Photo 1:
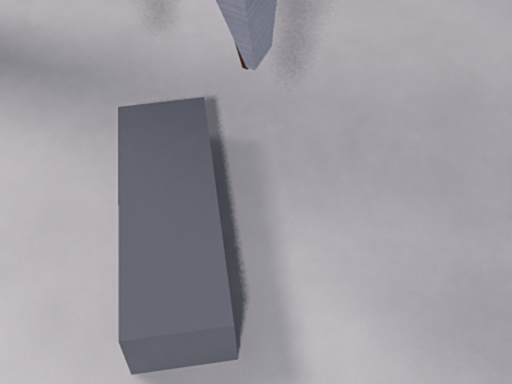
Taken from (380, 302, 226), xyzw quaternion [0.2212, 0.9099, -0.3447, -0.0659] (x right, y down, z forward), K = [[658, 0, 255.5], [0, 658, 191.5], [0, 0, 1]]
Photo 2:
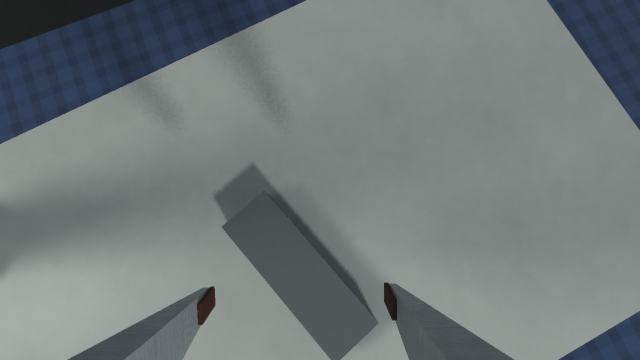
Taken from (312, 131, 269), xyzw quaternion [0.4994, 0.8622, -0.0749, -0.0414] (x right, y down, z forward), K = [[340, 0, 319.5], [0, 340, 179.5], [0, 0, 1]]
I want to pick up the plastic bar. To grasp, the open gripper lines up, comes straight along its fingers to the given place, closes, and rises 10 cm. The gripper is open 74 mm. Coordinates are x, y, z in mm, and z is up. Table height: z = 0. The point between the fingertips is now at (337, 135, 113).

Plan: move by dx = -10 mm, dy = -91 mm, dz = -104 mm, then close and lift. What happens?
A finger hits the plastic bar on the way in.

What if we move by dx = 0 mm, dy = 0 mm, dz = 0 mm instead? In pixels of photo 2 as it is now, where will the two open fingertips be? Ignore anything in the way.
(215, 296) and (383, 292)

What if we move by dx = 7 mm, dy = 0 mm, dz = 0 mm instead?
(206, 309) and (376, 306)

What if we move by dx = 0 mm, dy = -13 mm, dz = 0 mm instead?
(191, 281) and (358, 277)

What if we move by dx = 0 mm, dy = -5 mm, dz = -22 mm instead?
(221, 283) and (367, 280)

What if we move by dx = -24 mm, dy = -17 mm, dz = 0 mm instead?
(212, 228) and (375, 225)

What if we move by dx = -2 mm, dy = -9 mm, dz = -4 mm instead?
(202, 280) and (365, 276)

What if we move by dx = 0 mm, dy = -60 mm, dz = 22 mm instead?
(69, 225) and (258, 220)
